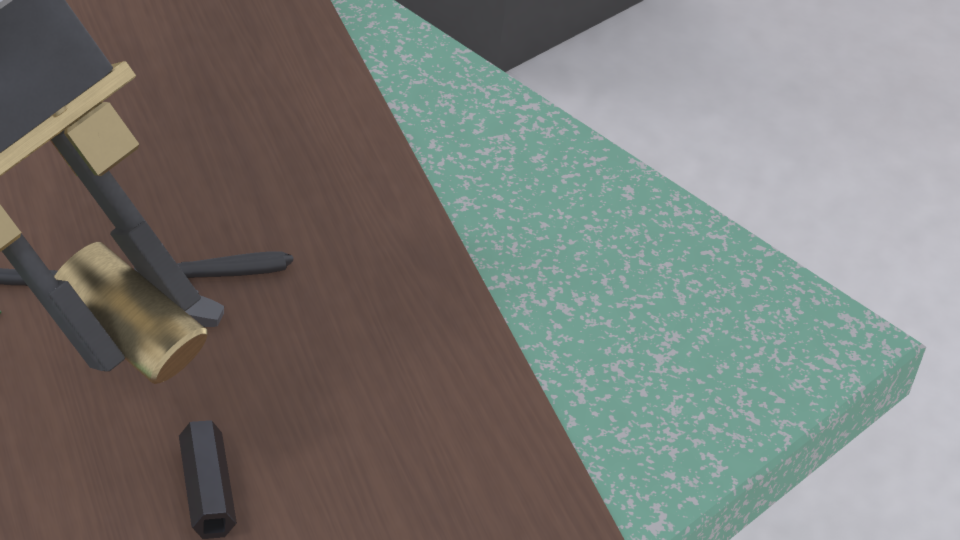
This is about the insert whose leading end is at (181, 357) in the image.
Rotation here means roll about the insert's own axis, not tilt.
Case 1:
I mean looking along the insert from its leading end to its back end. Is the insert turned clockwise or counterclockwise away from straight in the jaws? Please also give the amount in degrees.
6.5° counterclockwise
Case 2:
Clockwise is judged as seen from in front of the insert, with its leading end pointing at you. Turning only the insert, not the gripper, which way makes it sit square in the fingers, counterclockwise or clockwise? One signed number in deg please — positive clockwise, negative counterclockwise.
+6.5
